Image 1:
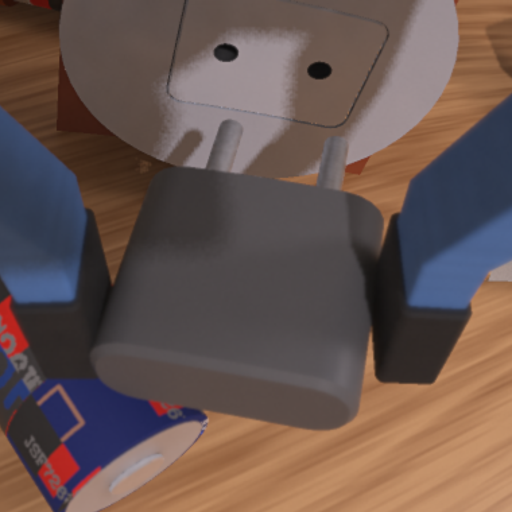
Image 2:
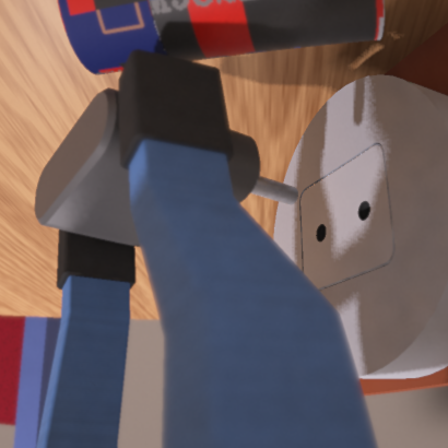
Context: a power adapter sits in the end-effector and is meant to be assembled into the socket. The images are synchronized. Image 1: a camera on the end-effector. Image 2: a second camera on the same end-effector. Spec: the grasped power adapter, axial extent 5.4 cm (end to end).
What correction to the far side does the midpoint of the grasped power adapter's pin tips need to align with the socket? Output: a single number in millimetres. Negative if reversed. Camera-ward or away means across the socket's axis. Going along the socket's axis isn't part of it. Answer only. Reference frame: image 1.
0.6
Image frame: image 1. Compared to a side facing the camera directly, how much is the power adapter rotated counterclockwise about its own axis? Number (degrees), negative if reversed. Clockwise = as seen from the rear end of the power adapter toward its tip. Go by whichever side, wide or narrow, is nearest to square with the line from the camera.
6.7
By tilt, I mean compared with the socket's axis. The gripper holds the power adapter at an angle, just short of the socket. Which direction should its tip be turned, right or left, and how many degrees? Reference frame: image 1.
Left, 10.4 degrees
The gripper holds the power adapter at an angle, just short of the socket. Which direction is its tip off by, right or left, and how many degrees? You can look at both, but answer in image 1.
Right, 10.4 degrees
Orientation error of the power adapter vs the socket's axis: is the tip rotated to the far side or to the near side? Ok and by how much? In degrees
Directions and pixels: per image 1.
2.5 degrees to the far side
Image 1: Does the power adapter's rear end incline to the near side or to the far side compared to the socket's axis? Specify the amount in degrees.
2.5 degrees to the near side
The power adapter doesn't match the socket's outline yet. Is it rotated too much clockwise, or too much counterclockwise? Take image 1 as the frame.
It's rotated too much counterclockwise.
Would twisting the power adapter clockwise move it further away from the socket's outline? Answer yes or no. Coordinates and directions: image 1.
No
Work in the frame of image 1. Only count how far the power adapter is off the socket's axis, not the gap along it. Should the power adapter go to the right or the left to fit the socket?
It should go to the left.
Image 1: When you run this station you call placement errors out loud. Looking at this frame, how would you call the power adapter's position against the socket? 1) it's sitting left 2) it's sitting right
2
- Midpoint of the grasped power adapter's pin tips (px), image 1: (284, 134)
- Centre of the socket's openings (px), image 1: (273, 61)
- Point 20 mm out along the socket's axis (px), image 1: (274, 128)
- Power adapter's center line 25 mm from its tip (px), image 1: (258, 237)
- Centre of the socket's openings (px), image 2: (341, 222)
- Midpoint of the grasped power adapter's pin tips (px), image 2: (268, 215)
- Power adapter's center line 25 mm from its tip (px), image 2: (184, 191)
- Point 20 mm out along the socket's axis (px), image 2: (277, 210)
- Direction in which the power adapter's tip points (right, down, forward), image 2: [0.90, 0.23, 0.38]
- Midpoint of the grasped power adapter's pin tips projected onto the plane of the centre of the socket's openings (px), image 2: (338, 227)
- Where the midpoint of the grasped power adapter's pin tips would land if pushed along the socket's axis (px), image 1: (281, 59)
